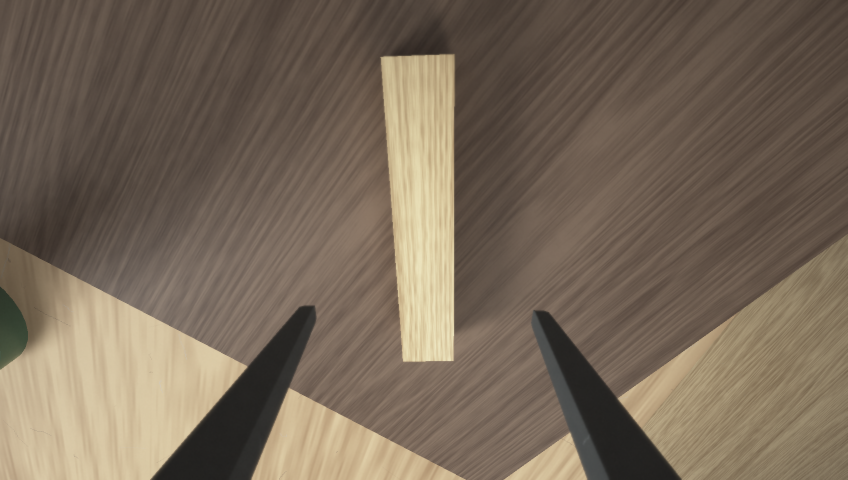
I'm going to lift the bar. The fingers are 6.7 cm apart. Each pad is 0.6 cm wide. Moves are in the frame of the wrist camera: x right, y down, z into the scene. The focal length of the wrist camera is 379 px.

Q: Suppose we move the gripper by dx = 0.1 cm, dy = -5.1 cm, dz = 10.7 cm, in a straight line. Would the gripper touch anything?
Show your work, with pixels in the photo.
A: Path of the gripper's tip: (423, 314) to (426, 192)
Height above the table: 9.3 cm to -2.6 cm
After 9.4 cm, a finger hits the table at (362, 201).
Answer: Yes.
